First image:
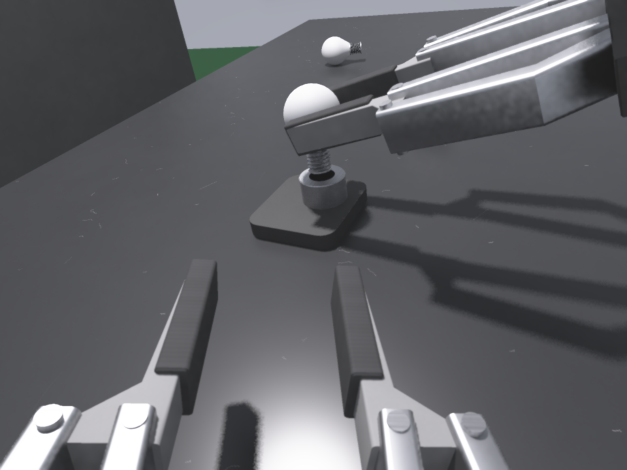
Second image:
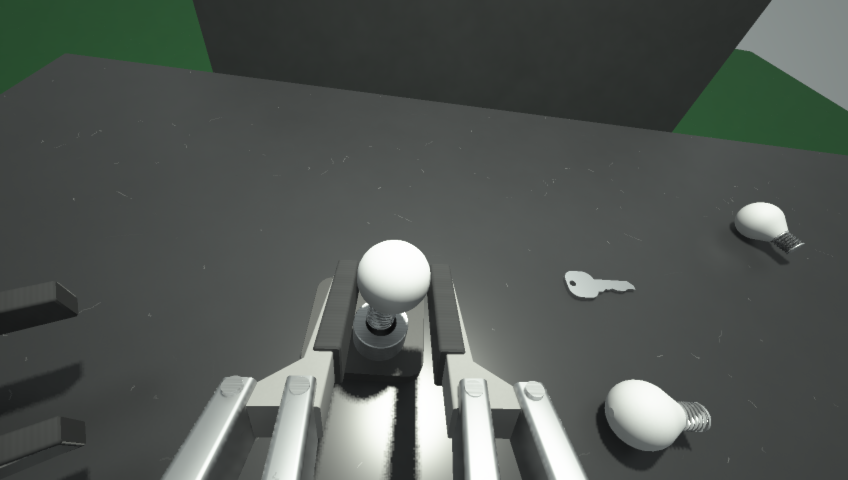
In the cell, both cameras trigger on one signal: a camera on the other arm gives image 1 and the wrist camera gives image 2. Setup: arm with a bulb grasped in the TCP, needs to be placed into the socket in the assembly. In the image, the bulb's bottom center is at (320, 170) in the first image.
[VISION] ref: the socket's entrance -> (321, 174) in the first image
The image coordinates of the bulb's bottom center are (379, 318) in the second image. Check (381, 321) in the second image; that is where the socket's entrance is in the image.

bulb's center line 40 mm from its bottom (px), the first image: (308, 86)
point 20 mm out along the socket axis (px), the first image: (317, 137)
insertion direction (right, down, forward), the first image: [0.13, 0.81, 0.57]
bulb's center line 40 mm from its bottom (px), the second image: (401, 254)
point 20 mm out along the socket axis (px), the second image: (384, 296)
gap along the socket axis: 3.2 mm
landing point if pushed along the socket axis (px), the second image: (379, 321)
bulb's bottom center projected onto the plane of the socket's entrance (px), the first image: (321, 175)
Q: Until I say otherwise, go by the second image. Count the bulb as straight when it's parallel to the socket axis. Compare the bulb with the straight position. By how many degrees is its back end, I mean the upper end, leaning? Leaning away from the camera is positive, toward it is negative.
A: +4.7°
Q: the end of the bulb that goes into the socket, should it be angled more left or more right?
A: right
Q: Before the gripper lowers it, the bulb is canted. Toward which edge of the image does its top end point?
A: Right
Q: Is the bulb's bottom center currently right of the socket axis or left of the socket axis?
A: left
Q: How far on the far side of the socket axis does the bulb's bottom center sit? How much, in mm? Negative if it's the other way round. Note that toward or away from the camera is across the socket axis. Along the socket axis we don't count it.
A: 0.0
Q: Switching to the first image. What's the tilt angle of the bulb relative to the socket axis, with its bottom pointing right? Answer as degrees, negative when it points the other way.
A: +0.6
